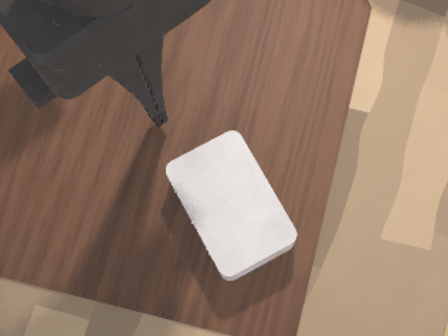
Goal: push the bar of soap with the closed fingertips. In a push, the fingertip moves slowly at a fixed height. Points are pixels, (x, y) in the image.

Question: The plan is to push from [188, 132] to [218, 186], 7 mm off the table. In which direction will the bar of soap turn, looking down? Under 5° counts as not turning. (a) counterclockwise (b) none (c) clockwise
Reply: b
